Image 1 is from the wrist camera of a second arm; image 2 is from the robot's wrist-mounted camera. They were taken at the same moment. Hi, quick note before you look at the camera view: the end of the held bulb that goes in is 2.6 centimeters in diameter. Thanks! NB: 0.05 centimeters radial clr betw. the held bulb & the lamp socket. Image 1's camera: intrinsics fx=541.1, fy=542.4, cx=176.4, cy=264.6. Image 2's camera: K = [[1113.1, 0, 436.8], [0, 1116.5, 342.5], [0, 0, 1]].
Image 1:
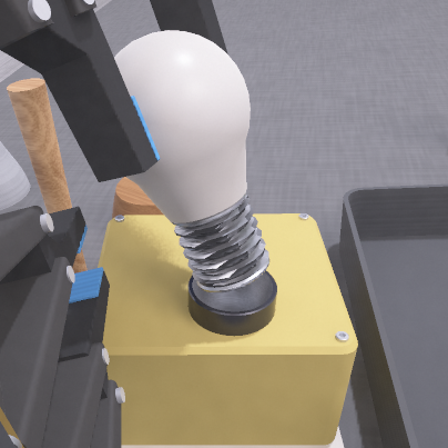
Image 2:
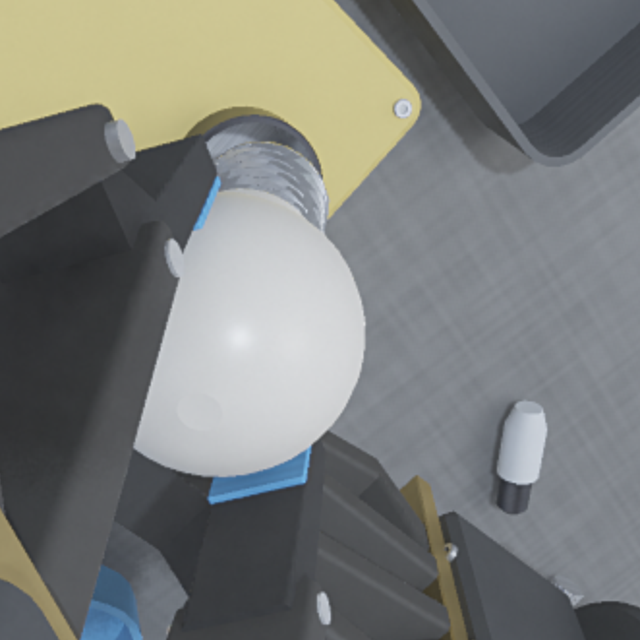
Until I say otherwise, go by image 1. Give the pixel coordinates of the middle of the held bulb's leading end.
(233, 272)
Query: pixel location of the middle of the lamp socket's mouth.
(232, 284)
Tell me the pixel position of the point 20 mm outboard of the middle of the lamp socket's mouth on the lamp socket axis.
(234, 235)
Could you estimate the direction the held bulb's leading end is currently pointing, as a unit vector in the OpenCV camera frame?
[0.37, 0.84, 0.40]
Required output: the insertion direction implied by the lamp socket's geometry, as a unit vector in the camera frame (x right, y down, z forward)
[0.02, 0.80, 0.60]
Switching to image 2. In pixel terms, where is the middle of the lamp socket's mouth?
(253, 188)
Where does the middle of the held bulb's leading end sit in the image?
(265, 199)
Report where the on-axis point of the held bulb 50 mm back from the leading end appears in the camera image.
(227, 320)
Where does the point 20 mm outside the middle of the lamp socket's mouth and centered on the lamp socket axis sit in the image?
(279, 215)
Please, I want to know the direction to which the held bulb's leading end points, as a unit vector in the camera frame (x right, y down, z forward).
[-0.01, -0.50, 0.87]
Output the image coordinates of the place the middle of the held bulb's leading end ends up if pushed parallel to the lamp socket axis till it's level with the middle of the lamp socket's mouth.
(257, 191)
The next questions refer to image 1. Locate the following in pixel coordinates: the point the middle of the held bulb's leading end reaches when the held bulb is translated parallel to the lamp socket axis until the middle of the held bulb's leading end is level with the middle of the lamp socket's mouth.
(232, 287)
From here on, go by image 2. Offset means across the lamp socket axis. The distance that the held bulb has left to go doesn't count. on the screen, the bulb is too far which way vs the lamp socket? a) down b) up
a
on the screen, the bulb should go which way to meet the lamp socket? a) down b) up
b
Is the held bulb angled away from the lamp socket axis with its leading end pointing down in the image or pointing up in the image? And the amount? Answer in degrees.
up, 7°
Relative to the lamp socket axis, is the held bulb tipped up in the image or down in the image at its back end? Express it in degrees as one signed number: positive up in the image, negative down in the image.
-7
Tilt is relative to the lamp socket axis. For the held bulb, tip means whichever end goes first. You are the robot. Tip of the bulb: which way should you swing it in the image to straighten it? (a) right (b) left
b
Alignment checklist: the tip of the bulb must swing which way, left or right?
left
